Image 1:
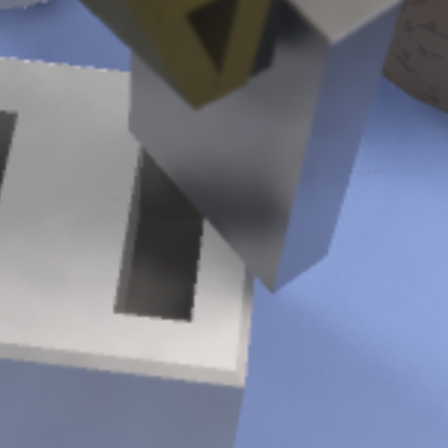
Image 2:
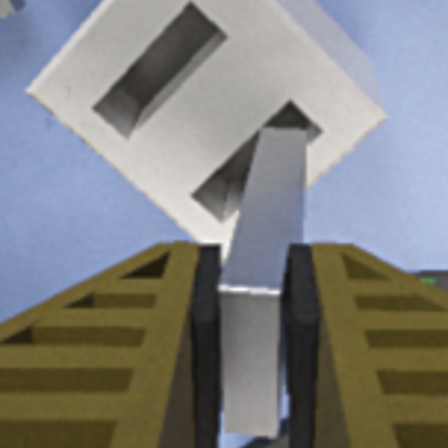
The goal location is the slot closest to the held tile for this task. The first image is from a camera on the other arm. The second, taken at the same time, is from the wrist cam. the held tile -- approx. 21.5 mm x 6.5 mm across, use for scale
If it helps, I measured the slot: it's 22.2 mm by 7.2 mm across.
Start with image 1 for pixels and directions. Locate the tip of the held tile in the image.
(225, 193)

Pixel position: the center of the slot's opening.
(166, 220)

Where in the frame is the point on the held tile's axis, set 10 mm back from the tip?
(233, 135)

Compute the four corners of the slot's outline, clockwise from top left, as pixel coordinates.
(142, 127), (214, 135), (191, 322), (112, 313)

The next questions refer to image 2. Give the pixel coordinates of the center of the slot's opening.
(254, 164)

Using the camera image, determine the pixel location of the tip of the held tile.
(283, 194)

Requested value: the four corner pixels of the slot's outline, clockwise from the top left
(188, 195), (290, 98), (324, 131), (222, 225)

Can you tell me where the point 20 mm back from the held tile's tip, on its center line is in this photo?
(268, 272)

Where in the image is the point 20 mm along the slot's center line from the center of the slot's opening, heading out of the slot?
(248, 224)

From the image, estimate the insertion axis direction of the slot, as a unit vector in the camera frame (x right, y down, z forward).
[0.04, -0.47, 0.88]

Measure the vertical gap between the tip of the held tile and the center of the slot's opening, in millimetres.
3.9 mm

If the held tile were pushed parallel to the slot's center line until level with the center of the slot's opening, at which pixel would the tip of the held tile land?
(283, 183)

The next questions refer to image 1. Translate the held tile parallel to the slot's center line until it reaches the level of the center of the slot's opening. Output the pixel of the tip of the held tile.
(222, 218)

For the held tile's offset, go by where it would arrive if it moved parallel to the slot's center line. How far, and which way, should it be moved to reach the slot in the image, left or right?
5.3 mm left

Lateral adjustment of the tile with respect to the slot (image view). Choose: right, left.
Left

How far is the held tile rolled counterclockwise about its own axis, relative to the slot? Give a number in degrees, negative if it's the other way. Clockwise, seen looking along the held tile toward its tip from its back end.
44

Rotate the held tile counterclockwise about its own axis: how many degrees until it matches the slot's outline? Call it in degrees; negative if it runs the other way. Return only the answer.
-44

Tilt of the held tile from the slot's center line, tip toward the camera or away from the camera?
Away

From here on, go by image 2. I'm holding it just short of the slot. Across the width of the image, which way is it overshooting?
To the right.

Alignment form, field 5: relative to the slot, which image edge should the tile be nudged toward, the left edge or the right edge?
Left edge
